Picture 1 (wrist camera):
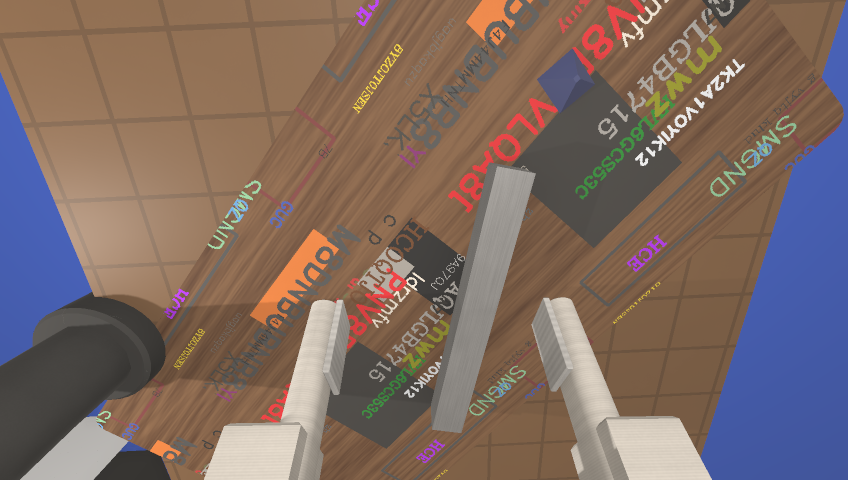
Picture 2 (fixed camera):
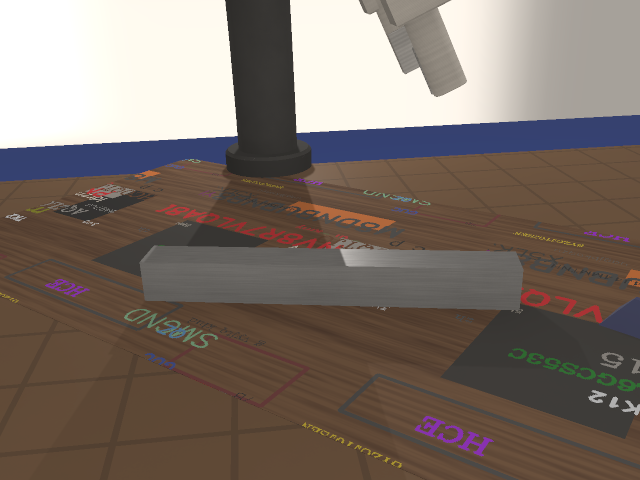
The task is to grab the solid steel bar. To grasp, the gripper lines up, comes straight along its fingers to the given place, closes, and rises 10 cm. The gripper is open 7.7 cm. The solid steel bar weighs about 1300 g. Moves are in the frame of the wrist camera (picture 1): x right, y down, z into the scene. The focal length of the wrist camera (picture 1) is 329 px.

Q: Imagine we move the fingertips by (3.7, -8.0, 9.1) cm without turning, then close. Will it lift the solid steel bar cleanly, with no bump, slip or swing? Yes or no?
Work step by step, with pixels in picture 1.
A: Open fingertips: (432, 166) and (545, 166)
Their height above the table: 1.7 cm
Way in: clear.
The fingers overlap it by 1.5 cm from their tips.
Width at the pads: 2.7 cm
Once gripped, the pads press on it head-on.
Weight: about 1300 g
Center of mass: (473, 310)
That's more twist than the pads can resist.
Answer: No

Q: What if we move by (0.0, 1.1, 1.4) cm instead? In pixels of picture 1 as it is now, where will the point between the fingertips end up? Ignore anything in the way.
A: (440, 328)

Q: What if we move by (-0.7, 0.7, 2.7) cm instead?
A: (424, 314)
